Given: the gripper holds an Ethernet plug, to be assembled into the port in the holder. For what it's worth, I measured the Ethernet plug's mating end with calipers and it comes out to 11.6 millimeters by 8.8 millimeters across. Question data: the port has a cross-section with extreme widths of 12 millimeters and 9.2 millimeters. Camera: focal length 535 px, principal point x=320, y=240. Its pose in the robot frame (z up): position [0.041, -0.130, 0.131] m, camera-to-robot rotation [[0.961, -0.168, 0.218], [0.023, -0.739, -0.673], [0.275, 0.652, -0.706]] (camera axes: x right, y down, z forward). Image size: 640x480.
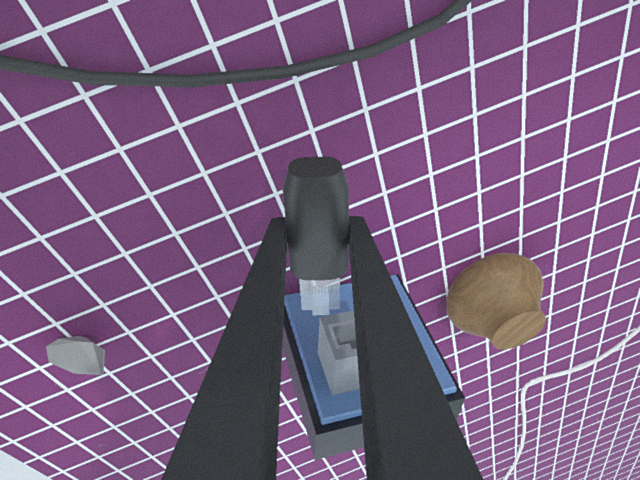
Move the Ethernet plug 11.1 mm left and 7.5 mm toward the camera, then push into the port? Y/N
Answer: No. That move goes the wrong way. Tilt the Ethernet plug's back end 4.3° right, pivoting on its leading end. Roll it 15.3° counterclockwise, as seen from its back end. Move the Ethernet plug 11.1 mm right and 7.5 mm toward the camera. Then slide it straight in.
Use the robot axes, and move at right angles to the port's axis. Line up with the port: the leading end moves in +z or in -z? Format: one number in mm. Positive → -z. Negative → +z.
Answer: -11.0
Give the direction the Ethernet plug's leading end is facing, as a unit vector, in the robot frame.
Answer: [0.04, -1.00, 0.05]
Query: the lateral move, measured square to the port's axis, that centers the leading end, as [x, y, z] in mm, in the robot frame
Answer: [7.5, -0.1, 11.0]
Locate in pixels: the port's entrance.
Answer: x=354, y=332
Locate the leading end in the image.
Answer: x=320, y=302
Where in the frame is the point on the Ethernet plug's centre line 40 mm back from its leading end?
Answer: x=316, y=196
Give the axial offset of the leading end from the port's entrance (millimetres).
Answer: 3.5 mm
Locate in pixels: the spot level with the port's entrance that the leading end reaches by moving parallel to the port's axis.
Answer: x=320, y=309
